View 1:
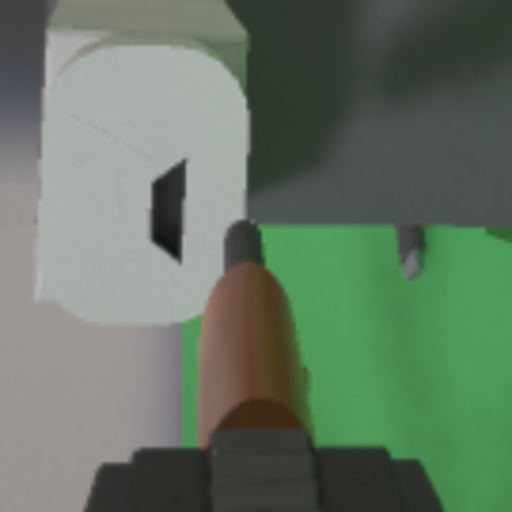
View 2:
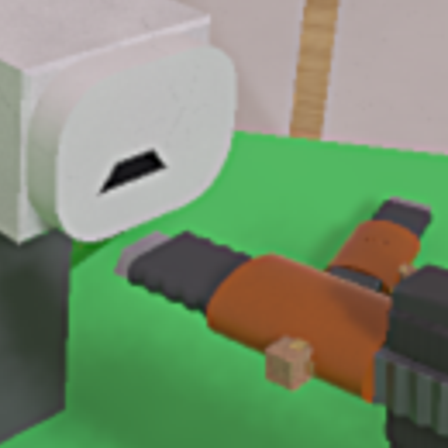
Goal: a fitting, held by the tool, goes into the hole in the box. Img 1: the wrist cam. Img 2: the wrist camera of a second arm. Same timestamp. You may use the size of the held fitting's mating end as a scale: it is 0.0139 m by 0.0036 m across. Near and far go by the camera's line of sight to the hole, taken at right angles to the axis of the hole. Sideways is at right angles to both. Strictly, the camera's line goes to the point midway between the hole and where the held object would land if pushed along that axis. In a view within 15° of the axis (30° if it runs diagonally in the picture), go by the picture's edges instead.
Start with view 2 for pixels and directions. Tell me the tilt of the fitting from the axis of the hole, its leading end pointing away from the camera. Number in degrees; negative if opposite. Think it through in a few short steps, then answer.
Leading end at (139, 248)
50 mm back along its center line: (369, 344)
If it were straight, that would be at (360, 377)
The difference has a component of 6.5 px towards the camera
At about 2.95 px/mm, that's 6.5 / 2.95 = 2.2 mm
Its rear end leans asin(2.2 / 50) = 3° that way, so its leading end points away from the camera
Answer: 3

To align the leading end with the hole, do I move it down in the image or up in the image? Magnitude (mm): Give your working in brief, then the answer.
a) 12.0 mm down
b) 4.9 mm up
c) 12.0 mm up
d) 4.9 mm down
Leading end at (139, 248), hole at (134, 168)
Gap along the axis ≈ 7.7 mm
Pushed straight in, it lands at (110, 231)
Its miss has a component of 66.5 px down in the image
Scale that way ≈ 5.56 px/mm
Offset = 66.5 / 5.56 = 12.0 mm
Answer: c

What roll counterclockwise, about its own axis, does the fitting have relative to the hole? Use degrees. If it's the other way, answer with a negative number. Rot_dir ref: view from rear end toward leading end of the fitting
3

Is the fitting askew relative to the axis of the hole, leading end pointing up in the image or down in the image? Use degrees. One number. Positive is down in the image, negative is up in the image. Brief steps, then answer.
Leading end at (139, 248)
50 mm back along its center line: (369, 344)
If it were straight, that would be at (360, 377)
The difference has a component of 33.7 px up in the image
At about 6.47 px/mm, that's 33.7 / 6.47 = 5.2 mm
Its rear end leans asin(5.2 / 50) = 6° that way, so its leading end points down in the image
Answer: 6
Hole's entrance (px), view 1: (167, 210)
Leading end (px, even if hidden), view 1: (242, 263)
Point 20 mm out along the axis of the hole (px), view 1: (175, 266)
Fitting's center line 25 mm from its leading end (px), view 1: (248, 344)
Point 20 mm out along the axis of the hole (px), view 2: (214, 211)
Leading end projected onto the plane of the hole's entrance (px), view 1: (236, 242)

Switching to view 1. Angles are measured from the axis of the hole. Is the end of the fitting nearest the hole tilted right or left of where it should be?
right

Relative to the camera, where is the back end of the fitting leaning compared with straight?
Toward the camera
